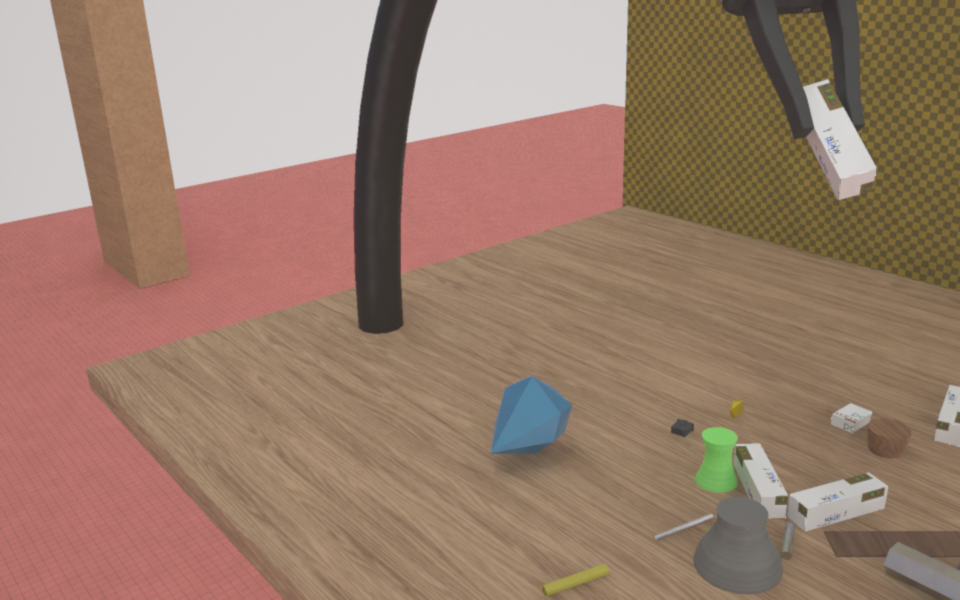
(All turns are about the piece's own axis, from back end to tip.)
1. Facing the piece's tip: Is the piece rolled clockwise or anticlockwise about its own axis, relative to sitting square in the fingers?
Anticlockwise

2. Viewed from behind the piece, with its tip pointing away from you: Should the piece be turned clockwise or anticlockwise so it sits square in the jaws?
Anticlockwise
